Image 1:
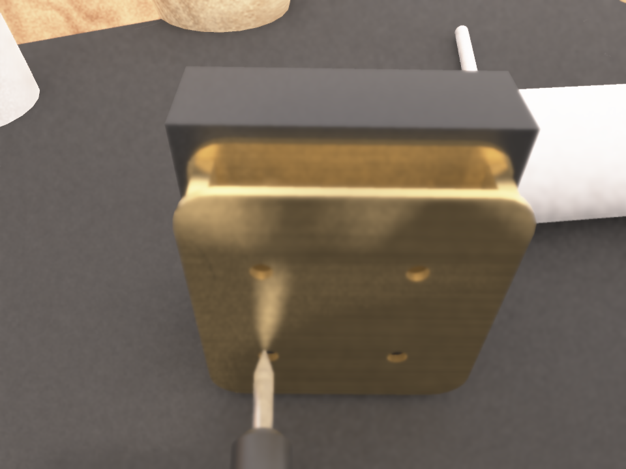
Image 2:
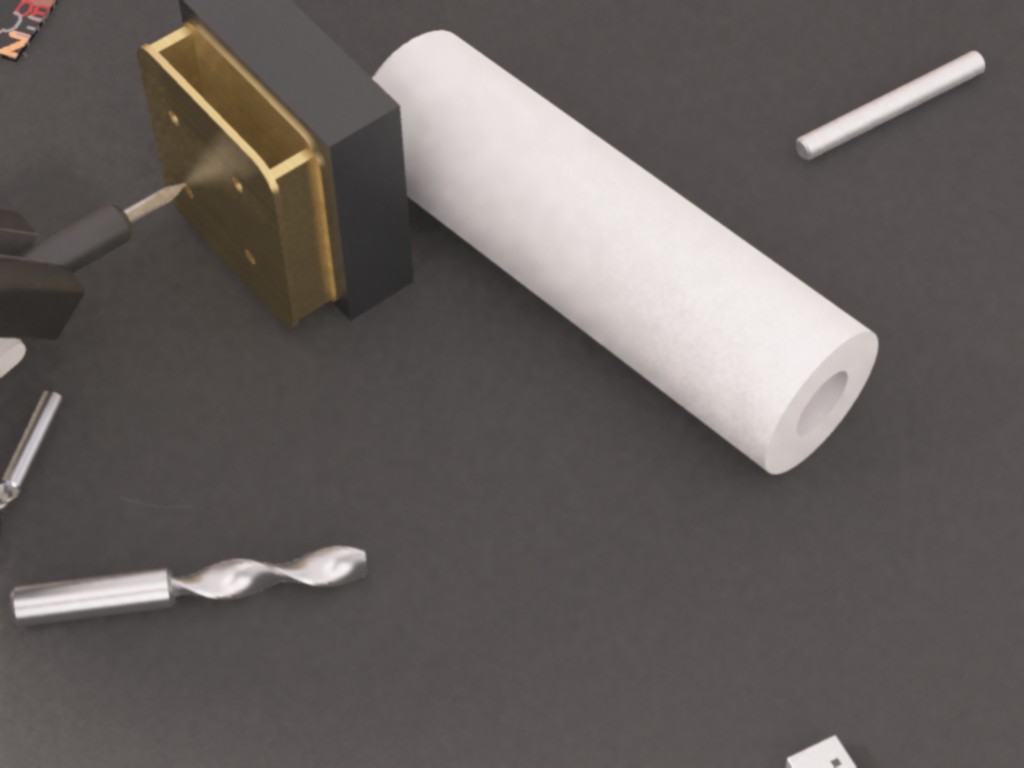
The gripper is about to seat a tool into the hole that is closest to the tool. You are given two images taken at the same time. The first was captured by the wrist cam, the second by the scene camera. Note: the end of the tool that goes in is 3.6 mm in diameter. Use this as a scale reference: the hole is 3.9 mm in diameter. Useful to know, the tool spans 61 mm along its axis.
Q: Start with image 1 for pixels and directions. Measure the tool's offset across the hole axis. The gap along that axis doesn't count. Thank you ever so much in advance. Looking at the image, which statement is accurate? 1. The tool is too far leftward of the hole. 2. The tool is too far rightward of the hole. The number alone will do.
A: 1
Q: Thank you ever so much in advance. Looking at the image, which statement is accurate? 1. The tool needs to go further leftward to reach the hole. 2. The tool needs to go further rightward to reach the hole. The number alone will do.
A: 2
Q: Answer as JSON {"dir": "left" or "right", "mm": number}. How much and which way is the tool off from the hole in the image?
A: {"dir": "left", "mm": 0.9}
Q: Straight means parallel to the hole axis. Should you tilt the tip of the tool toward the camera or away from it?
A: toward
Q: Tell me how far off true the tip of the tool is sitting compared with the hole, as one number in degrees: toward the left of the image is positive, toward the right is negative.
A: 2°
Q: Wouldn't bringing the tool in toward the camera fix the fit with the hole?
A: No
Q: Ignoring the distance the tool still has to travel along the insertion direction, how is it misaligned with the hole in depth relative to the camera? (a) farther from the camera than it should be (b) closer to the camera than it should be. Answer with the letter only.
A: b
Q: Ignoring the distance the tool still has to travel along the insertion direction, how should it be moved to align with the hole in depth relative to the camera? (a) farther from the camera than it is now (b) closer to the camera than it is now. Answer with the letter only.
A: a
